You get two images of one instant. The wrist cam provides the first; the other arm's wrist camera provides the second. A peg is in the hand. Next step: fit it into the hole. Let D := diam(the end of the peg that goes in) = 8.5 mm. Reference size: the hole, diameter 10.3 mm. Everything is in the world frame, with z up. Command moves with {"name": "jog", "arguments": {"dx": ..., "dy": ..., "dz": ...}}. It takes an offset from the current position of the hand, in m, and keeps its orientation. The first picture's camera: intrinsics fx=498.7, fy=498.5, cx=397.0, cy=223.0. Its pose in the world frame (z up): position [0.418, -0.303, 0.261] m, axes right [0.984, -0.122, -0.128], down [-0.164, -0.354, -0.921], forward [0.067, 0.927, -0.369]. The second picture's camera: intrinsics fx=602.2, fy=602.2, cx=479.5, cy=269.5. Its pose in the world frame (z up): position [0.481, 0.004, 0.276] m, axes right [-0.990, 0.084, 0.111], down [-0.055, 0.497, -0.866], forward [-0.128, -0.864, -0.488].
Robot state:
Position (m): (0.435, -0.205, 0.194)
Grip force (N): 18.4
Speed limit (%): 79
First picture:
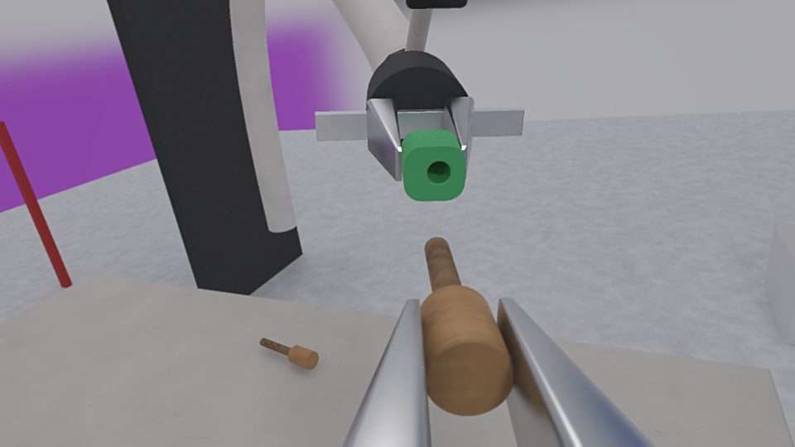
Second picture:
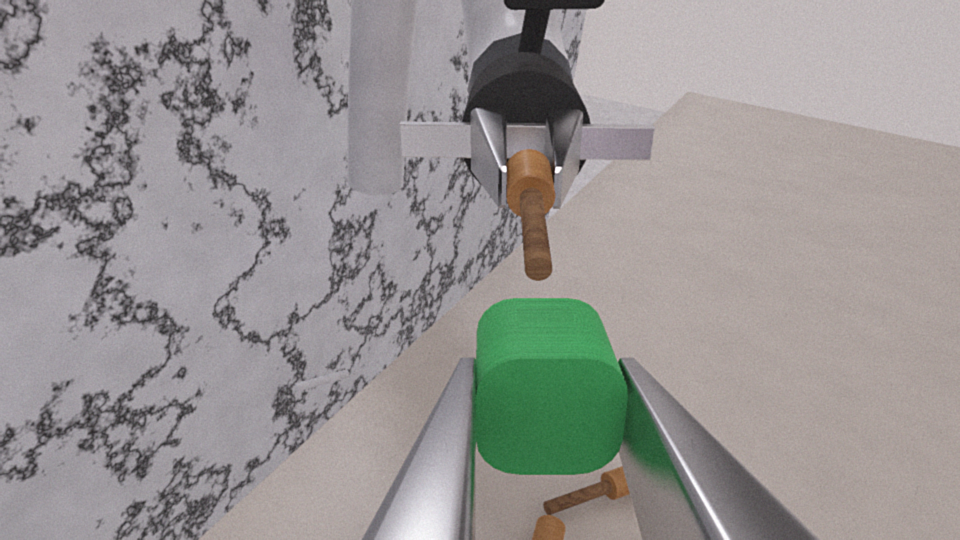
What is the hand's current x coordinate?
0.435 m
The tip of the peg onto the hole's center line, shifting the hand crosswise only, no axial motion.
{"name": "jog", "arguments": {"dx": 0.007, "dy": -0.001, "dz": 0.005}}
